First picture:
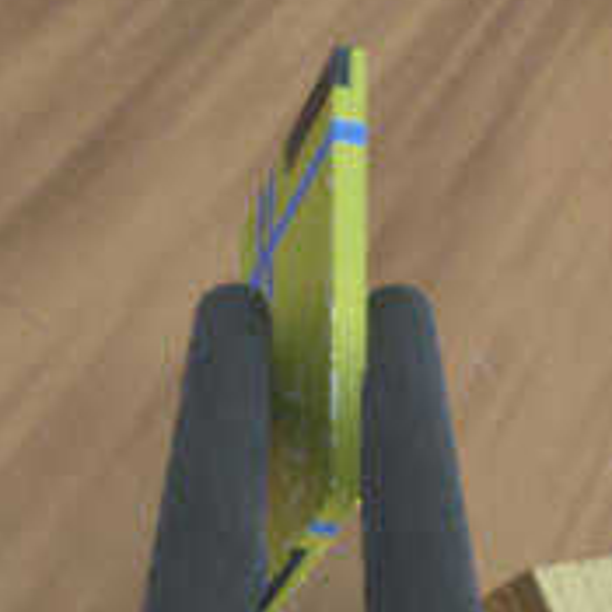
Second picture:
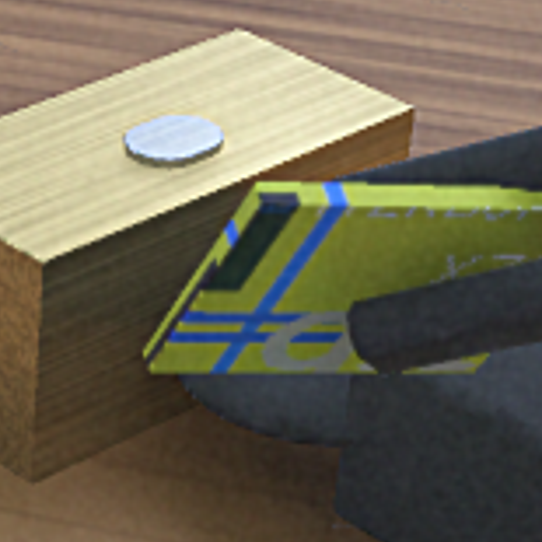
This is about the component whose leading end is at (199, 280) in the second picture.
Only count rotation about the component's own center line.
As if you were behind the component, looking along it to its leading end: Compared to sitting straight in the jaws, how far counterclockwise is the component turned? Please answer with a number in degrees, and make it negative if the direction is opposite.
-16

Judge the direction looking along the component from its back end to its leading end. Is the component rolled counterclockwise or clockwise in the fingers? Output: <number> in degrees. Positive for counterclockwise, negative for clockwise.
-16

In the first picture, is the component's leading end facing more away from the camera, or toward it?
away

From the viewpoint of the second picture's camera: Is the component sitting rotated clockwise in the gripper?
no
